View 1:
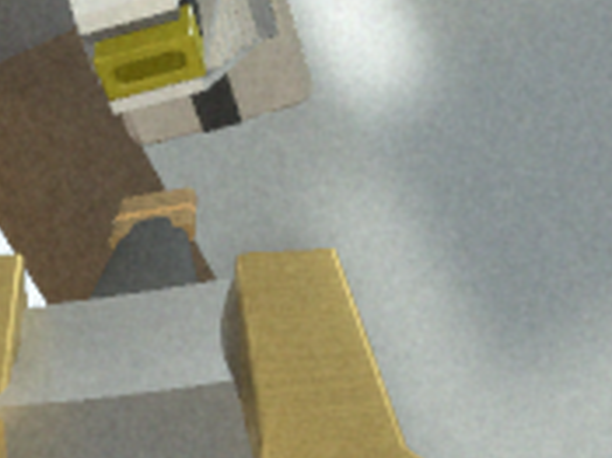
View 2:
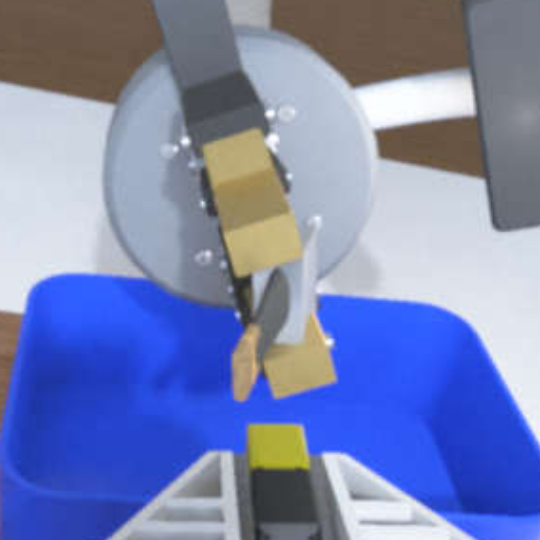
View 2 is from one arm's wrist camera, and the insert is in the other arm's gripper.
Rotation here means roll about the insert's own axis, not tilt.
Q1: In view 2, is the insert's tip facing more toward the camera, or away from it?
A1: Toward
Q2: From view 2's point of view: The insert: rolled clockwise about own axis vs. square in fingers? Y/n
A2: Yes
